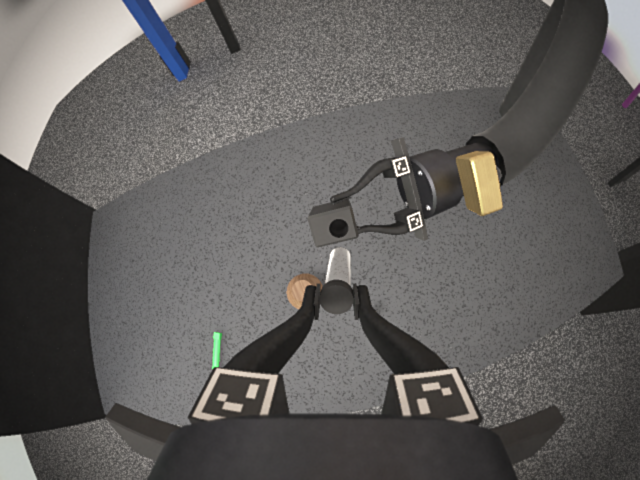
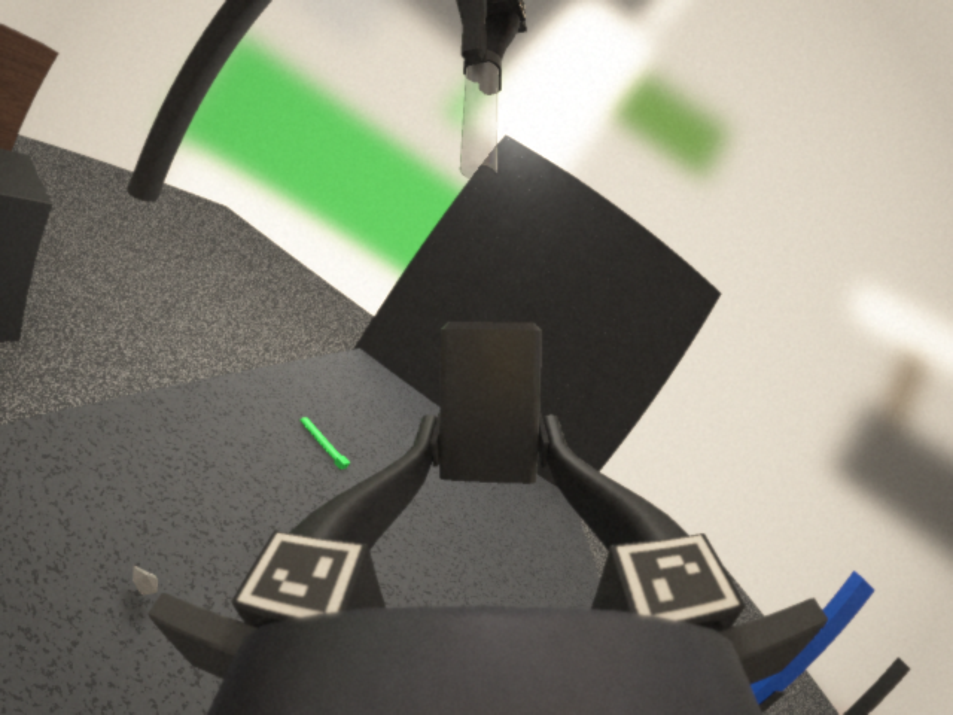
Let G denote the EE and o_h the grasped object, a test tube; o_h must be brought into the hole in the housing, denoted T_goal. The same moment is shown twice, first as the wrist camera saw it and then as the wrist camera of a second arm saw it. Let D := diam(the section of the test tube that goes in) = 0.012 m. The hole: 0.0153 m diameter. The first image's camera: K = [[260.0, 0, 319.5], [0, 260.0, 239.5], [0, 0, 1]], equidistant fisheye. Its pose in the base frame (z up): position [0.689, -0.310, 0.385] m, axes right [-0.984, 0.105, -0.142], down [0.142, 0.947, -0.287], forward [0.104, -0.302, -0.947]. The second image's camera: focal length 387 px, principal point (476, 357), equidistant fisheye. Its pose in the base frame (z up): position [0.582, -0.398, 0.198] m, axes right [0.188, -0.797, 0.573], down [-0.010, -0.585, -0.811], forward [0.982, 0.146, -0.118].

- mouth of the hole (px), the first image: (338, 228)
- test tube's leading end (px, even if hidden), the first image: (340, 256)
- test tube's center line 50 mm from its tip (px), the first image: (336, 298)
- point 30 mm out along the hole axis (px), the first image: (339, 240)
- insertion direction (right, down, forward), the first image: [0.06, -0.30, 0.95]
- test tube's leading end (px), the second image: (478, 172)
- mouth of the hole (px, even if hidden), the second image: (488, 325)
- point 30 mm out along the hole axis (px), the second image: (489, 227)
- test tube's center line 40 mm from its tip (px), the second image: (481, 83)
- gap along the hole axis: 49 mm
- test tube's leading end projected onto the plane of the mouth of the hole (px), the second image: (475, 325)
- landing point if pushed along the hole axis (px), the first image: (339, 233)
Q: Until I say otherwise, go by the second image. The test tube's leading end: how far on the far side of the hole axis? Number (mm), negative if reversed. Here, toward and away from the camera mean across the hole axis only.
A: 1
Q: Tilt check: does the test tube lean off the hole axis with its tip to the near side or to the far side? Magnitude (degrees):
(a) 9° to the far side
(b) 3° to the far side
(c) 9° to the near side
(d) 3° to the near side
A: d
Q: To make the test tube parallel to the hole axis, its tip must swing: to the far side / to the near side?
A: far side
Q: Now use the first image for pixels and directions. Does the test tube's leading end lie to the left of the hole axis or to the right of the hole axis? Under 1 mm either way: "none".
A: none
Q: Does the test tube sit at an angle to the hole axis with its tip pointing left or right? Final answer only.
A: right
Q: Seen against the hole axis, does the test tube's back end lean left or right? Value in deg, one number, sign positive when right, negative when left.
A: -3
